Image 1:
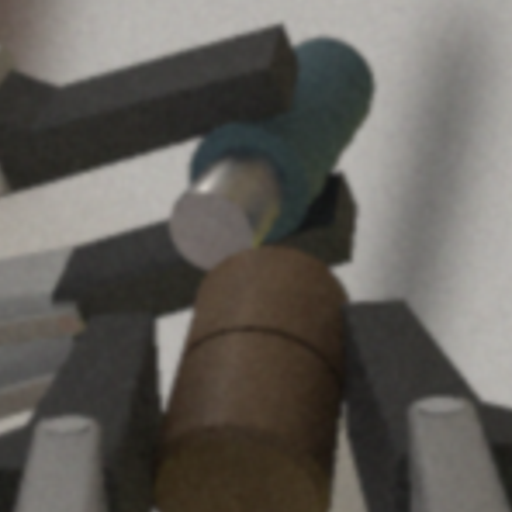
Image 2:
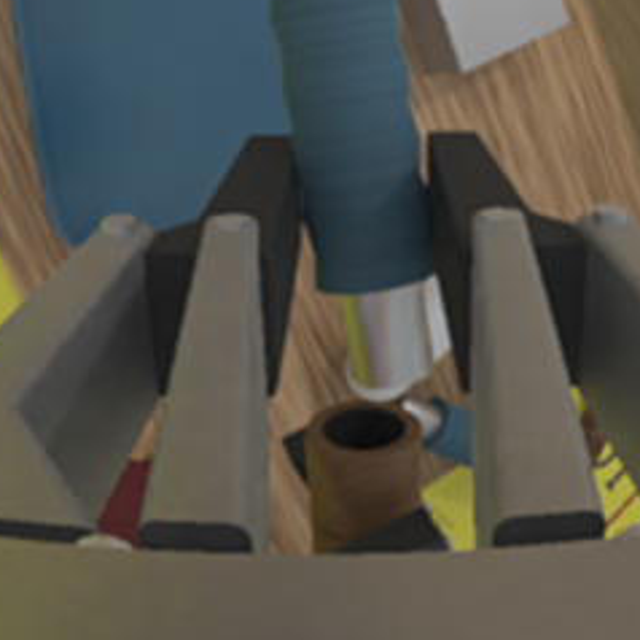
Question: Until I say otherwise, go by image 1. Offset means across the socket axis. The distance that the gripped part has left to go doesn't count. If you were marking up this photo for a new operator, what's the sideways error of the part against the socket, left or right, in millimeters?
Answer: Left, 13.3 mm
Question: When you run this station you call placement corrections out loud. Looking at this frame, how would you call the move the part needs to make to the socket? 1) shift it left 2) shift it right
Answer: 2
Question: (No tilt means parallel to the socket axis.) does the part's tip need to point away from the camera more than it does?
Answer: yes
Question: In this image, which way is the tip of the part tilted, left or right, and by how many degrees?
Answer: Left, 12 degrees
